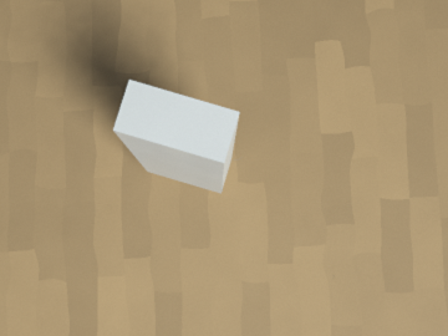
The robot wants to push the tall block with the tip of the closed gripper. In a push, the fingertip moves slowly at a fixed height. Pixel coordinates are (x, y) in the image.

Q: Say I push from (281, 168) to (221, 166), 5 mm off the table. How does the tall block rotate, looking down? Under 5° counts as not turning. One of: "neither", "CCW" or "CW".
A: neither
